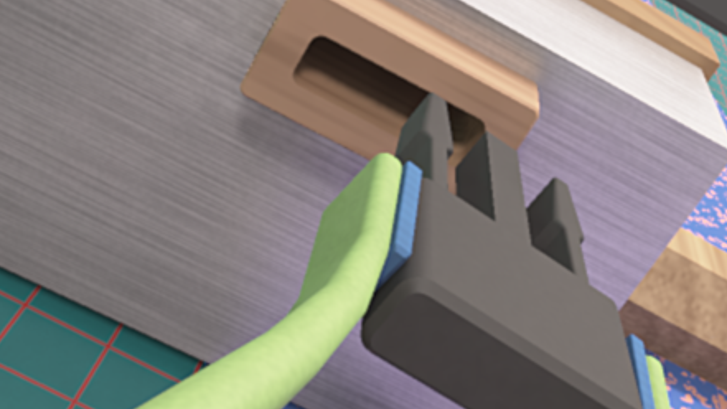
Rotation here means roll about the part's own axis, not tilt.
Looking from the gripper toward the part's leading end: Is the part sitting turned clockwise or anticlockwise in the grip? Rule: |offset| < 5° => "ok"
ok
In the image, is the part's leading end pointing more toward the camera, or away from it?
Away
